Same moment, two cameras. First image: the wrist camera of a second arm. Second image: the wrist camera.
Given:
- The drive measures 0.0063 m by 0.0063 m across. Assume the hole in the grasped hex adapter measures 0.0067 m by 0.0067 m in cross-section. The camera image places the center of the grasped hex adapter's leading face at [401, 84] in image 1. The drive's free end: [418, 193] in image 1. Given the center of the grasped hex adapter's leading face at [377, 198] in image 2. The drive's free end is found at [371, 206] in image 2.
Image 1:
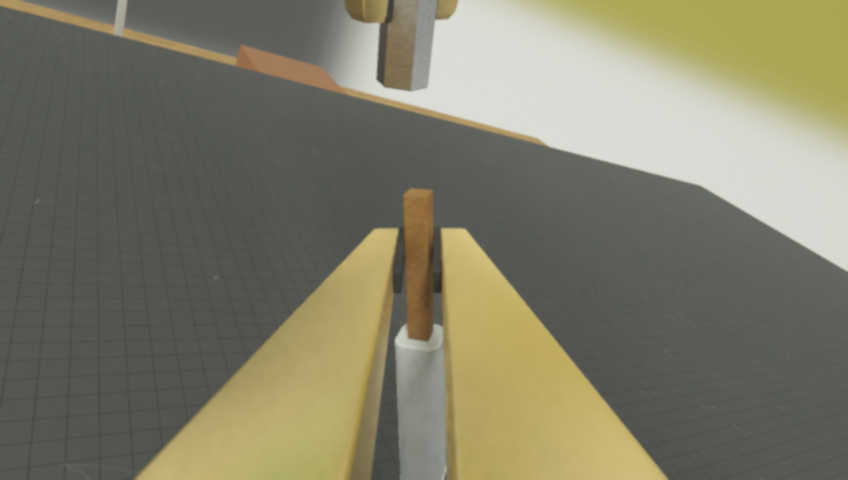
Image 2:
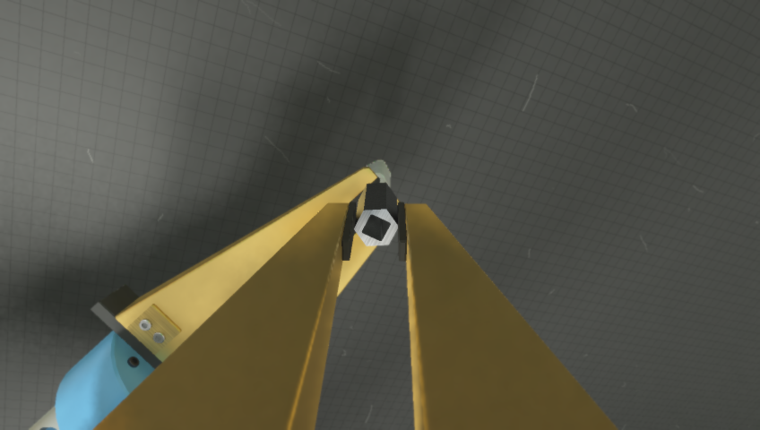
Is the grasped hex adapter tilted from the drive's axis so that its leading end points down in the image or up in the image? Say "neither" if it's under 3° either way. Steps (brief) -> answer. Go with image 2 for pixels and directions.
Leading end at [377, 198]
20 mm back along its center line: [376, 220]
If it were straight, that would be at [376, 210]
The difference has a component of 9.7 px down in the image
At about 3.18 px/mm, that's 9.7 / 3.18 = 3.1 mm
Its back end leans asin(3.1 / 20) = 9° that way, so its leading end points up in the image
So: up
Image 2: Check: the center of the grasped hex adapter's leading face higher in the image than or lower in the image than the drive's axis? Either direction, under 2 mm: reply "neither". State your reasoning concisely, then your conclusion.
Leading end at [377, 198], drive at [371, 206]
Gap along the axis ≈ 26.1 mm
Pushed straight on, it lands at [379, 186]
Its miss has a component of 20.0 px up in the image
Scale that way ≈ 2.45 px/mm
Offset = 20.0 / 2.45 = 8.2 mm
So: higher
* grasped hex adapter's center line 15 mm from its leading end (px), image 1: [407, 21]
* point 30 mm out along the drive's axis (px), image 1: [416, 72]
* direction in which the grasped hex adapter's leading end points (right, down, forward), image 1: [-0.11, 0.87, 0.49]
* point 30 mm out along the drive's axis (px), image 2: [368, 224]
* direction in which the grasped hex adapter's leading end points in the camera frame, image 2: [0.01, -0.37, 0.93]
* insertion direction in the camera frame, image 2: [0.02, -0.22, 0.98]
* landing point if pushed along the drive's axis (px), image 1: [404, 183]
